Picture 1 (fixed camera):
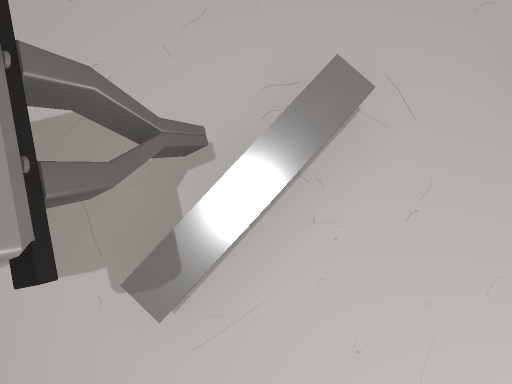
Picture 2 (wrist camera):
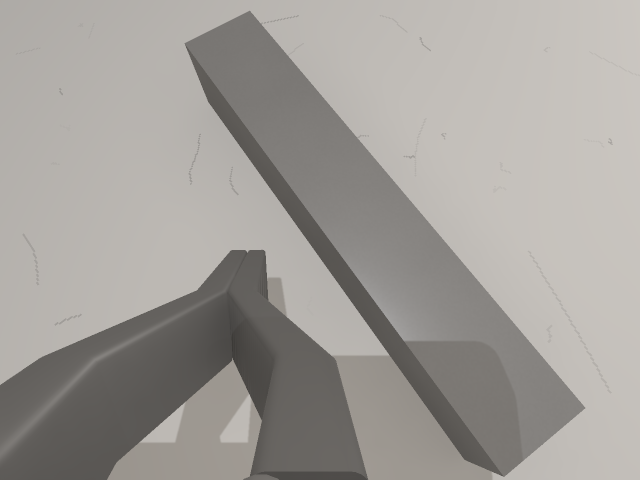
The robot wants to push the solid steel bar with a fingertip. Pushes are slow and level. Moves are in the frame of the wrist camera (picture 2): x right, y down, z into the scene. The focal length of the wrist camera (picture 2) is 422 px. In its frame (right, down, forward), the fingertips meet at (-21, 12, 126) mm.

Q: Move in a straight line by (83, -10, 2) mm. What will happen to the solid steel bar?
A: It slides, and turns counterclockwise by about 35° (seen from above).

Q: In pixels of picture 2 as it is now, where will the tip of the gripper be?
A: (526, 248)

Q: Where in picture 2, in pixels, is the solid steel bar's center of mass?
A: (347, 214)
